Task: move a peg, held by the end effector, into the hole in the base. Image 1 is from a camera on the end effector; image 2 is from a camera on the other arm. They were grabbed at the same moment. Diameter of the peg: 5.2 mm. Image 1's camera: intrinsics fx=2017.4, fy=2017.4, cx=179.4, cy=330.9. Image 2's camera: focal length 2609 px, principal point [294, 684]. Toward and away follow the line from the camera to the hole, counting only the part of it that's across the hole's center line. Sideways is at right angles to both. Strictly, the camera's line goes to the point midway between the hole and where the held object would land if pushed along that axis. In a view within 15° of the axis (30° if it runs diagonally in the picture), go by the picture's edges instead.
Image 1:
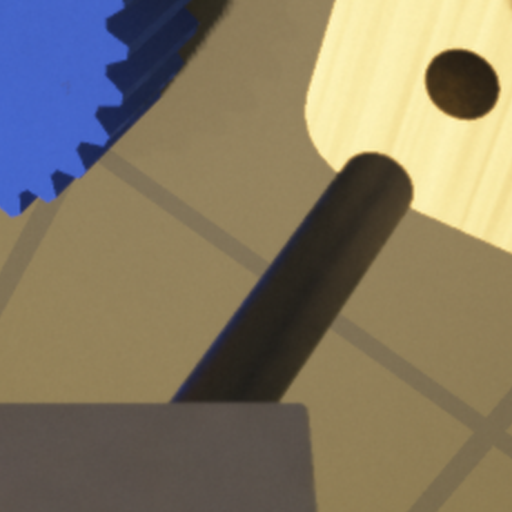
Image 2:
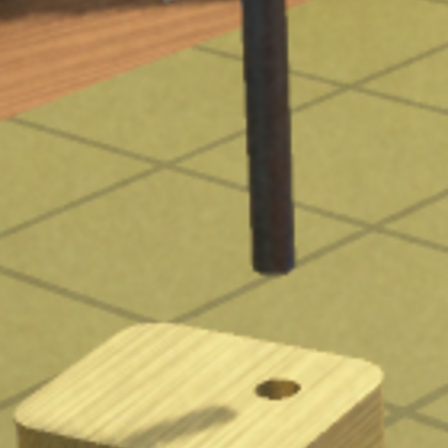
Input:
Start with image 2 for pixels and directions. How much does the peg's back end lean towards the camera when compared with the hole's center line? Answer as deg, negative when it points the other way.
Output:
-3
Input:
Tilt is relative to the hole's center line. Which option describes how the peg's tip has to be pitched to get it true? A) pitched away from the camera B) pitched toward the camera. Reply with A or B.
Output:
A
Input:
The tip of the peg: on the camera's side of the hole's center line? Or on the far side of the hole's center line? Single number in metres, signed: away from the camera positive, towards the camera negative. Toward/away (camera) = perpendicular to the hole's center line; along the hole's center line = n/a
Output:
0.000
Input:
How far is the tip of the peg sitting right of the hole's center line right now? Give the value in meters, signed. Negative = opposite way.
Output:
0.000
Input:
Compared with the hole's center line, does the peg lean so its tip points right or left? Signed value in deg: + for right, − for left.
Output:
-1
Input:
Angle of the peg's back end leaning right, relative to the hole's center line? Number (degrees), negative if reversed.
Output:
1
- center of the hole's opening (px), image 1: [462, 84]
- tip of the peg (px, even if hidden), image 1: [380, 181]
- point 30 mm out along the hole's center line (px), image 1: [307, 289]
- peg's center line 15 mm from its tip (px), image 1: [293, 304]
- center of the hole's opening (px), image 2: [277, 389]
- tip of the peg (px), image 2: [274, 270]
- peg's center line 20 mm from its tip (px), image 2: [267, 107]
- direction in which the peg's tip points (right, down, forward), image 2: [0.03, 0.87, 0.49]
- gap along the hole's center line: 0.016 m
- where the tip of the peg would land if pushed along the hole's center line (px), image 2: [281, 389]
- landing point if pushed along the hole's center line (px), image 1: [455, 82]
